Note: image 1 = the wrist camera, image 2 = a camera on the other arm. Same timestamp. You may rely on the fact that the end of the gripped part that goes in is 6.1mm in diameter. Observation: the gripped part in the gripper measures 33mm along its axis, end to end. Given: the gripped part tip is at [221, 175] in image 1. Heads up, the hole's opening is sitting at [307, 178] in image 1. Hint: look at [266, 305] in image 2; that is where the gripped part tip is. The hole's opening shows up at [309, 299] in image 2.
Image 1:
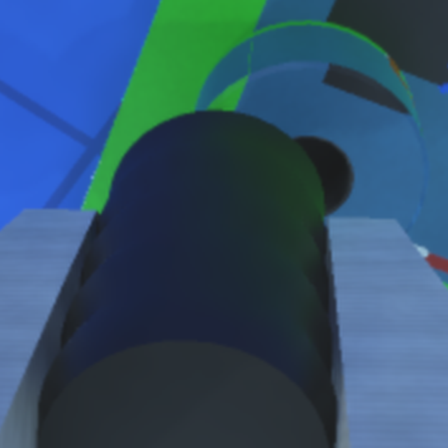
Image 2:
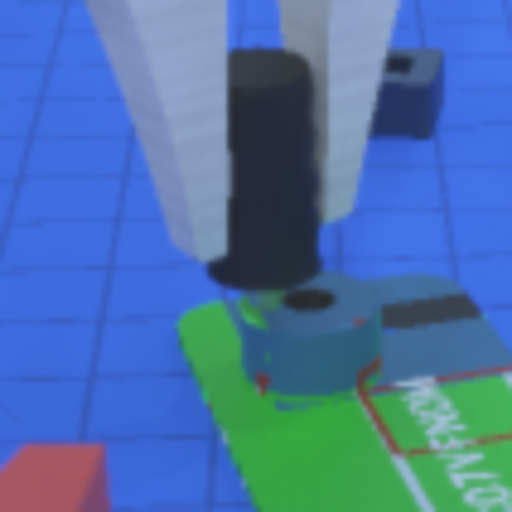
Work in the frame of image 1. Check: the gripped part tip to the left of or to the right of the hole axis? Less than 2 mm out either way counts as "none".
Left

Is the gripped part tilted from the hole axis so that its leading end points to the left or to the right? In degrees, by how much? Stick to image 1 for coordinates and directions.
0.0 degrees
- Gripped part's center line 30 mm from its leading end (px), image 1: [189, 423]
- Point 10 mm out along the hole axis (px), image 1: [309, 240]
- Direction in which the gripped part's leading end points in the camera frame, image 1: [-0.05, -0.38, 0.92]
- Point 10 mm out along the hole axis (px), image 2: [306, 231]
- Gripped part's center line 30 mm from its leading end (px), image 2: [255, 90]
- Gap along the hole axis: 1 mm
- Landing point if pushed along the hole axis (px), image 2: [266, 312]
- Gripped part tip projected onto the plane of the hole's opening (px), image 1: [222, 170]
